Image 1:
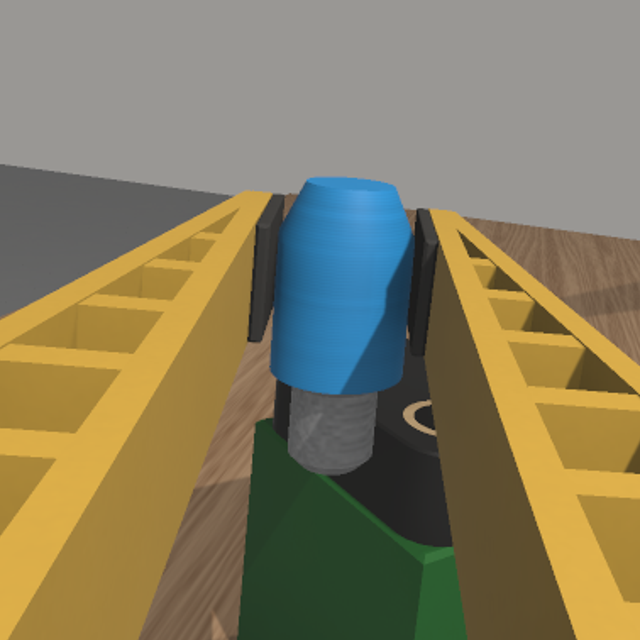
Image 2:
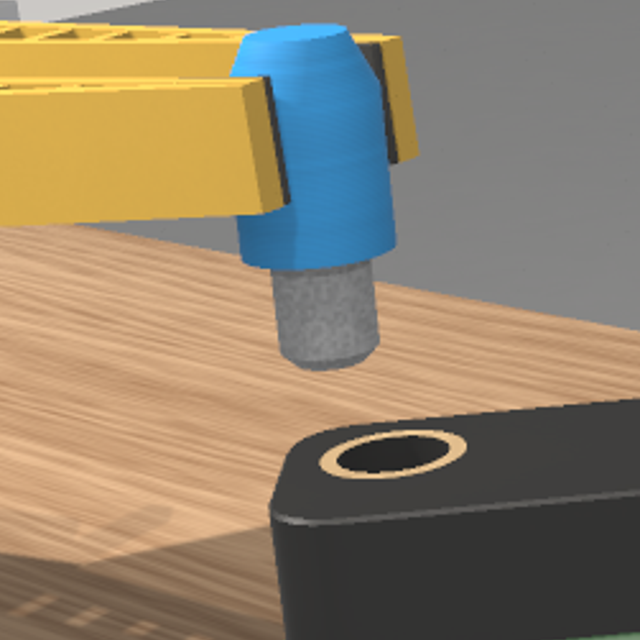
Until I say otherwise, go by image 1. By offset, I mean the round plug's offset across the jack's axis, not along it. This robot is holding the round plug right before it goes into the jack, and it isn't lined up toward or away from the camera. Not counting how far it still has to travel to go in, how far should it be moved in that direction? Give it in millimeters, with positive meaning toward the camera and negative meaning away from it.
-26.6 mm

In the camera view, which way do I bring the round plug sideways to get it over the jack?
To the right
